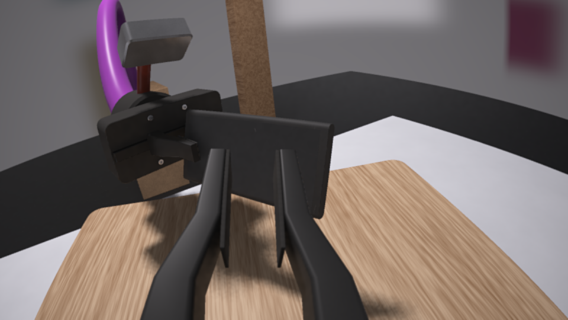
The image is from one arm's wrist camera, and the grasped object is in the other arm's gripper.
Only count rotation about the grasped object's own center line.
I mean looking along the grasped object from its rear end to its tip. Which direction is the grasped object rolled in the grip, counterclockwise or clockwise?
counterclockwise
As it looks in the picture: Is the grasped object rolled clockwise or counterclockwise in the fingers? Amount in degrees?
clockwise, 18°
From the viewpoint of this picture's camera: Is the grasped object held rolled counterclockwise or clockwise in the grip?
clockwise
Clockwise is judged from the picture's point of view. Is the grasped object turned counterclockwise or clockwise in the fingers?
clockwise
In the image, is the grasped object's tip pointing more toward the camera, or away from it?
toward
